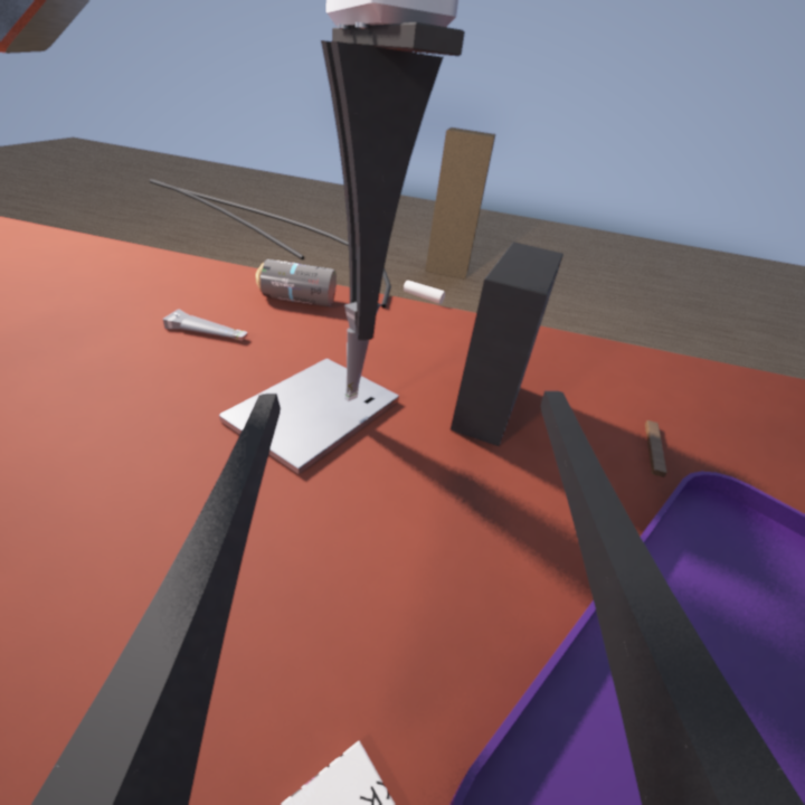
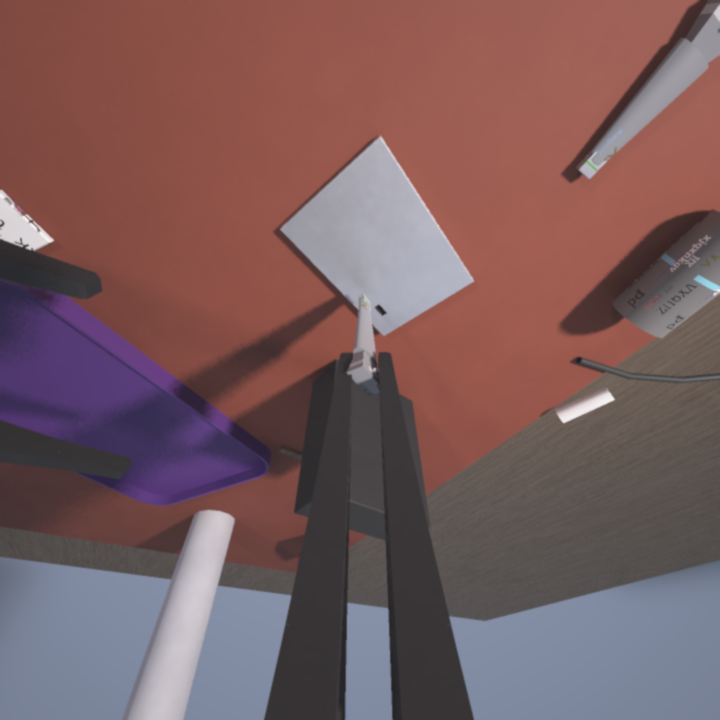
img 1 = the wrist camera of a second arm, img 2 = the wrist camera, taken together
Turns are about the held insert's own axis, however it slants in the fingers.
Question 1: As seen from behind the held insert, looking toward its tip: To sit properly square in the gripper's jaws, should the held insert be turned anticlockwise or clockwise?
clockwise

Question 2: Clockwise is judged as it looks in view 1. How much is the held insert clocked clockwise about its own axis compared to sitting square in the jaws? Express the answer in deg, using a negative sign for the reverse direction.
-30.1

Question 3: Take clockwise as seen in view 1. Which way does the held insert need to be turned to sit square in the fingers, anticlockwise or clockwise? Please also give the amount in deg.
30.1 degrees clockwise
